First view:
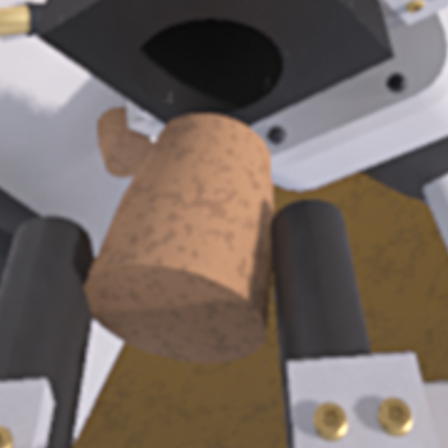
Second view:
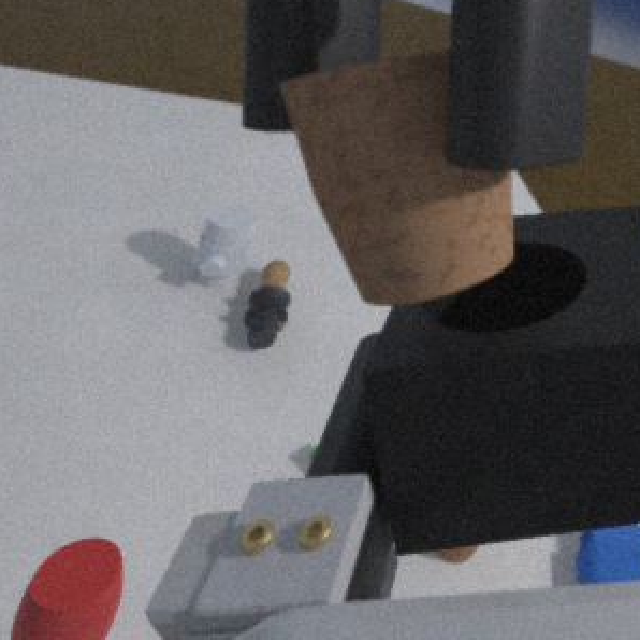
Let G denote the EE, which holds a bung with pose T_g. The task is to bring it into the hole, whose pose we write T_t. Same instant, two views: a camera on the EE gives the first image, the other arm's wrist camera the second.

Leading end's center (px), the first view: (213, 153)
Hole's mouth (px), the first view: (209, 69)
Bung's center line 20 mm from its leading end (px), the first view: (191, 244)
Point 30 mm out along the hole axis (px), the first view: (211, 211)
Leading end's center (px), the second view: (440, 272)
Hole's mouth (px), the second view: (505, 281)
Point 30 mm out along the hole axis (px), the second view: (488, 121)
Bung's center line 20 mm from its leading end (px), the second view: (412, 147)
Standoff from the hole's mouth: 10 mm
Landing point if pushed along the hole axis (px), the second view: (447, 325)
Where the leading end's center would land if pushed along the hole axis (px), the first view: (212, 113)
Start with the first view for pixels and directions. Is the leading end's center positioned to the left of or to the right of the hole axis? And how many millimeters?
1 mm right
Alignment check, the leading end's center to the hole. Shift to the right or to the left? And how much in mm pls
1 mm left
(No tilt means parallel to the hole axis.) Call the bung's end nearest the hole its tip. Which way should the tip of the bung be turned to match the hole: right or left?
Left
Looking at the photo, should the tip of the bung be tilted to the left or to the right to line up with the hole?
To the left.
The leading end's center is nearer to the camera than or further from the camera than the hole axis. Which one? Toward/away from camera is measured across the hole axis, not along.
Further
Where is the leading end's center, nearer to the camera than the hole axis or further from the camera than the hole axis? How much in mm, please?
14 mm further
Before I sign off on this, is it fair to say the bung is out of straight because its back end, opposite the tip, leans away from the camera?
No
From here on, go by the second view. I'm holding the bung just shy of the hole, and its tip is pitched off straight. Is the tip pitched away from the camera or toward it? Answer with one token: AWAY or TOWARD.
TOWARD
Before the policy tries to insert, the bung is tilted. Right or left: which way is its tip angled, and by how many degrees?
Right, 5.1 degrees
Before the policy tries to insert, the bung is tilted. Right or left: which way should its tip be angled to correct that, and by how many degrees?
Left, 5.1 degrees
